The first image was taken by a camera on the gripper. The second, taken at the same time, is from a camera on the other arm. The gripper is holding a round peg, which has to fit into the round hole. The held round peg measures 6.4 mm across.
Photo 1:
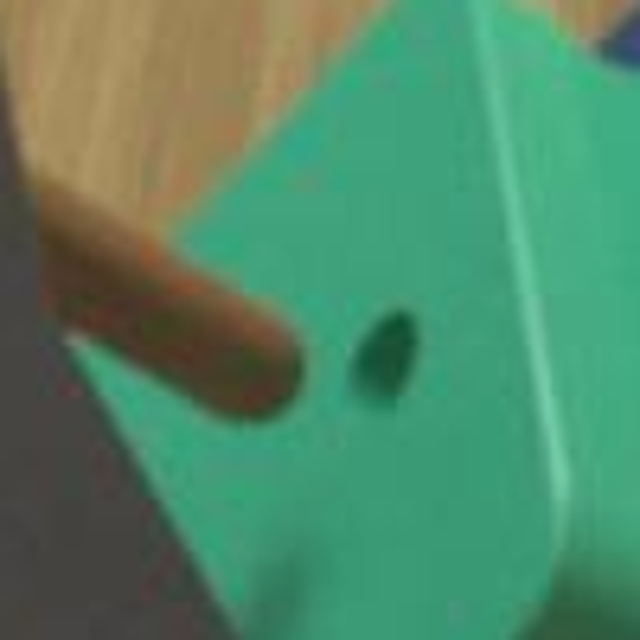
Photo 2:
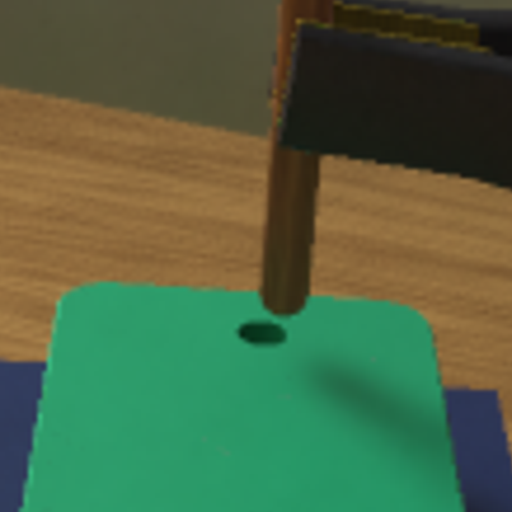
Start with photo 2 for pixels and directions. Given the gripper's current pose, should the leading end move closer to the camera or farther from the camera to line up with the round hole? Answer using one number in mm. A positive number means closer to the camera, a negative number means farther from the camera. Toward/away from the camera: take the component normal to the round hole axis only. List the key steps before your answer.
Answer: Photo 2: leading end at (282, 314), round hole at (262, 333)
Photo 1: leading end at (292, 391), round hole at (381, 367)
Let g be the gap along the axis, d the offset away from photo 2's camera, and s the offset to the right in photo 2
s ≈ 2.4 mm
In photo 2 it looks 2.6 mm out along the axis: 0.87 g + 0.49 d = 2.6
In photo 1 it looks 3.7 mm out along the axis: 0.88 g - 0.31 d - 0.35 s = 3.7
Solving: g = 4.3 mm, d = -2.4 mm
=> -2.4
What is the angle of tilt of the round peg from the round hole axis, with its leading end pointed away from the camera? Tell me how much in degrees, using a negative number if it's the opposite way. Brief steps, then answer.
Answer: If it were straight, the round peg would be seen about 61° from end-on
It's seen about 66° from end-on
Its tail end leans 66 - 61 = 5° farther from the camera, so its leading end points closer to the camera
=> -5
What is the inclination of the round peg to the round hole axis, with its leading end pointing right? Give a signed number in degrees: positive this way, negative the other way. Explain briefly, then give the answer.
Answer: Leading end at (282, 314)
30 mm back along its center line: (300, 91)
If it were straight, that would be at (302, 98)
The difference has a component of 3.0 px left
At about 8.21 px/mm, that's 3.0 / 8.21 = 0.4 mm
Its tail end leans asin(0.4 / 30) = 1° that way, so its leading end points right
=> 1
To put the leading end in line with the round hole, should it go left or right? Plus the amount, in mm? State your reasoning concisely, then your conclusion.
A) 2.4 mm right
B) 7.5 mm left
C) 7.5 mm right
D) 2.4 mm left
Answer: Leading end at (282, 314), round hole at (262, 333)
Gap along the axis ≈ 4.3 mm
Pushed straight in, it lands at (279, 343)
Its miss has a component of 18.1 px right
Scale that way ≈ 7.66 px/mm
Offset = 18.1 / 7.66 = 2.4 mm
=> D
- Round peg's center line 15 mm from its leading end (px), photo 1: (68, 258)
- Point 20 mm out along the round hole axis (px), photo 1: (68, 210)
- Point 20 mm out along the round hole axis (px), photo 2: (274, 195)
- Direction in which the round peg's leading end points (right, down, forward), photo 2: [-0.09, 0.90, 0.42]
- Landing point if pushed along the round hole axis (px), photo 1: (358, 424)
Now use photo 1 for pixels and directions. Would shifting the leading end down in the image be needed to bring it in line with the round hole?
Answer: No
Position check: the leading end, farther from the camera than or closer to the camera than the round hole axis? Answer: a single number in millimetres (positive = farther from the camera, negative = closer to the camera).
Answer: -0.2
